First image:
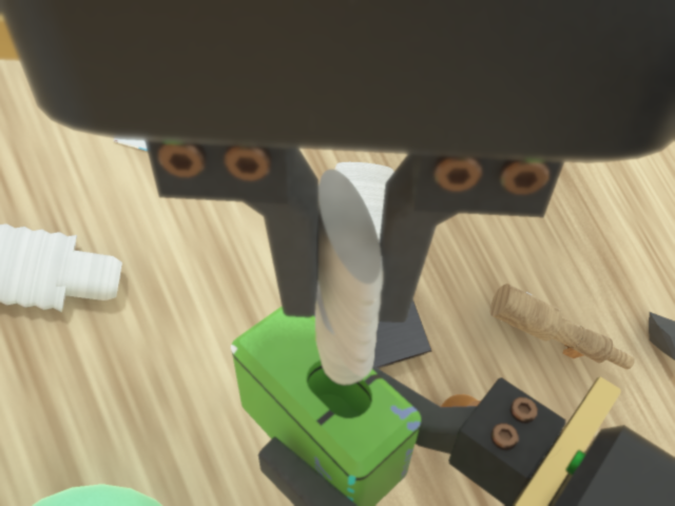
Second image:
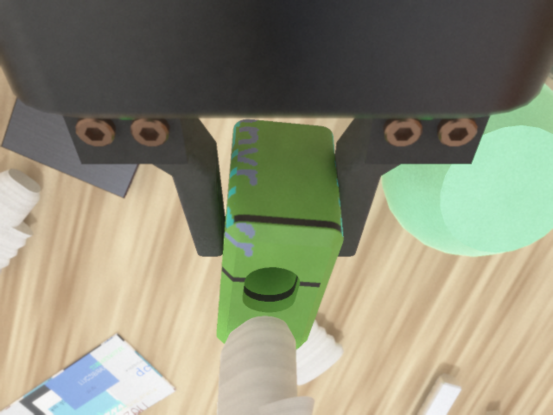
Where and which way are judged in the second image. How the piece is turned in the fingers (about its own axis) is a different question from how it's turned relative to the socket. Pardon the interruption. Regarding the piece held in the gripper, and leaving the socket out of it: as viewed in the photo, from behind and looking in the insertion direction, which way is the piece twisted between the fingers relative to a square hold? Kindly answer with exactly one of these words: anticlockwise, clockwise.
anticlockwise
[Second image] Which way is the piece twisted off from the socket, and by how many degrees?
Clockwise, 29°
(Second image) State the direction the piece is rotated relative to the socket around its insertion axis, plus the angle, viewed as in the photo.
clockwise, 29°
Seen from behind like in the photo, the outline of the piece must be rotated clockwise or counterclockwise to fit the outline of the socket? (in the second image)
counterclockwise
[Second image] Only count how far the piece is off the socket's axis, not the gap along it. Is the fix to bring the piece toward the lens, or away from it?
Toward the lens, 1.2 mm.
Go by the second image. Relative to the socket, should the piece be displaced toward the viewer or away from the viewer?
Toward the viewer
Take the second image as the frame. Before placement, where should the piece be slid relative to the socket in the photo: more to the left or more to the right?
It should be slid more to the right.
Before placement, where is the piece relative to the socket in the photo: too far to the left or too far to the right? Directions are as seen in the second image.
It's too far to the left.
